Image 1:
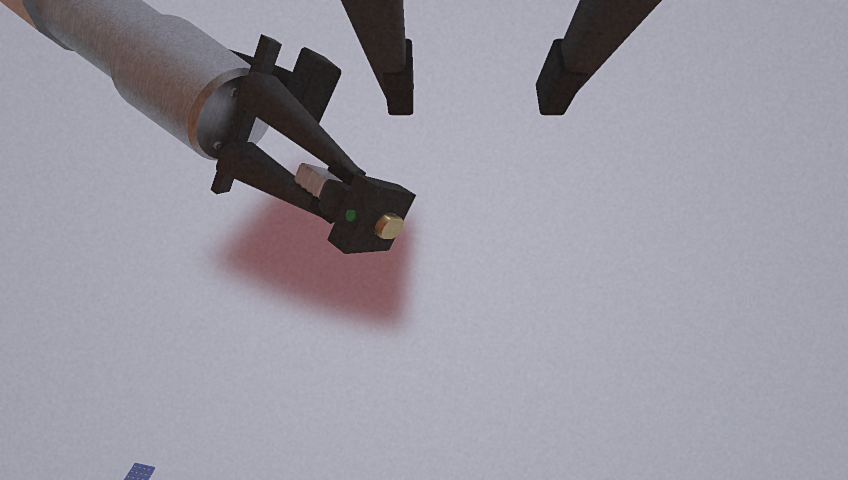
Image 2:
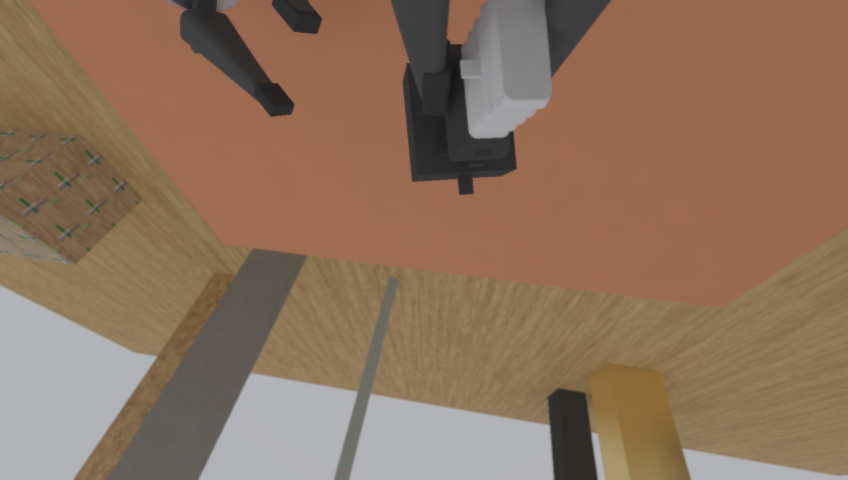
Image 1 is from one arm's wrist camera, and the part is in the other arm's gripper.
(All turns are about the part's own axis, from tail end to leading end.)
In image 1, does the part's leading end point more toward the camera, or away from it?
Toward
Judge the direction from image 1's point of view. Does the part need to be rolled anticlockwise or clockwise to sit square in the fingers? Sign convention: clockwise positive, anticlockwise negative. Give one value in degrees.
-5
